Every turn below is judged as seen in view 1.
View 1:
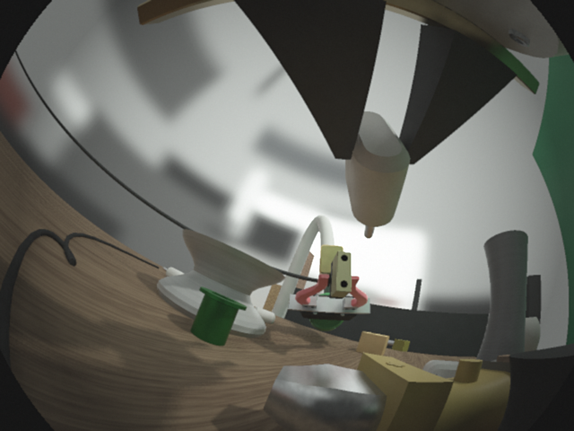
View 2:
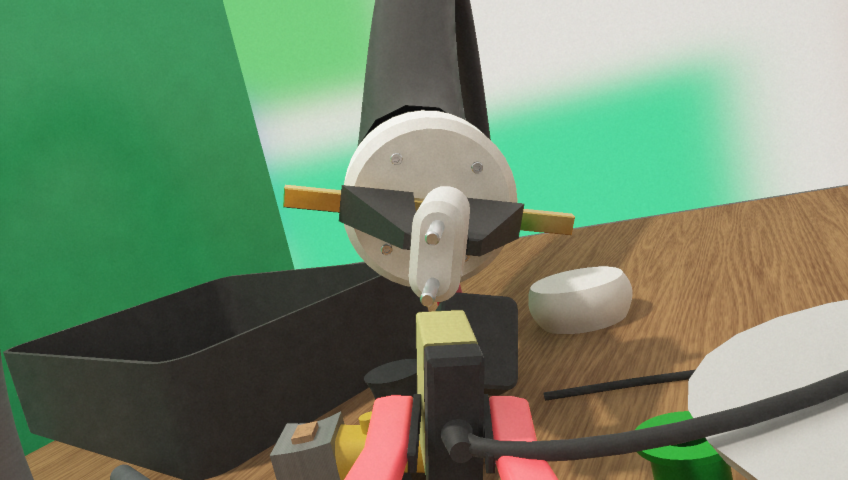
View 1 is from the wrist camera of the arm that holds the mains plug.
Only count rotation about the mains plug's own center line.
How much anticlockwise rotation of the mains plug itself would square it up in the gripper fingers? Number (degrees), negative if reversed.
2
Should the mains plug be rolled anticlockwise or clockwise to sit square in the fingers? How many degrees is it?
Anticlockwise, 2°
